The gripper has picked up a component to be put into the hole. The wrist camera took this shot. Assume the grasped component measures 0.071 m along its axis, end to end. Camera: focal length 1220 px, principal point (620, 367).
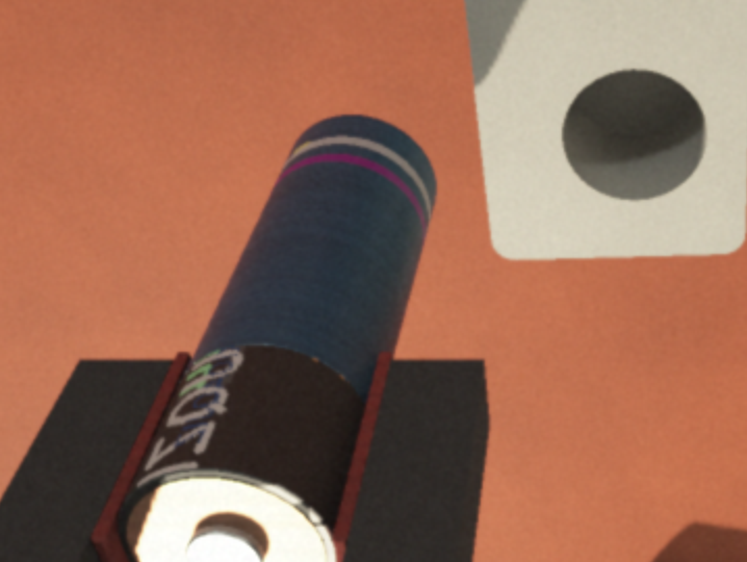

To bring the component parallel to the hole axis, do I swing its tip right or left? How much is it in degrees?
Left, 1°
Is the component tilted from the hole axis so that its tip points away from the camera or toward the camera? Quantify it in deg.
Toward, 1°
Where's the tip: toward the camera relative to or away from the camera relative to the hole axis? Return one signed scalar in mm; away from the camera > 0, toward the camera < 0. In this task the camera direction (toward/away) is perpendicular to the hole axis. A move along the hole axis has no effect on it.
8.4
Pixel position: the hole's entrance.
(634, 137)
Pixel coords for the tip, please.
(362, 180)
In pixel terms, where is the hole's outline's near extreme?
(649, 70)
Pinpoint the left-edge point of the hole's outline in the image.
(562, 124)
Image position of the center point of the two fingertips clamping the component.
(292, 383)
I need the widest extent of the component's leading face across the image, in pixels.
153 px
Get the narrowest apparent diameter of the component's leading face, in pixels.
125 px
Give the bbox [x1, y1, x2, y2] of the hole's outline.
[562, 69, 706, 200]
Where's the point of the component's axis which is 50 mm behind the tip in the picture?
(277, 413)
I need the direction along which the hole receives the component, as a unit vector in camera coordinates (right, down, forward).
[0.00, -0.62, 0.79]
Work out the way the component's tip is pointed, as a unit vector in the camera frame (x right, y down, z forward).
[0.02, -0.63, 0.78]
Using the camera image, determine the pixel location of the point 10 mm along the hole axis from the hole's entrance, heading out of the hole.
(635, 170)
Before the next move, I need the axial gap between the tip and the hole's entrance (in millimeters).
11.2 mm
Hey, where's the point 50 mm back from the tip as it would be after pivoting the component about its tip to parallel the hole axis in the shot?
(286, 409)
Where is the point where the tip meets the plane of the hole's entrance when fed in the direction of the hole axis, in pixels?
(375, 142)
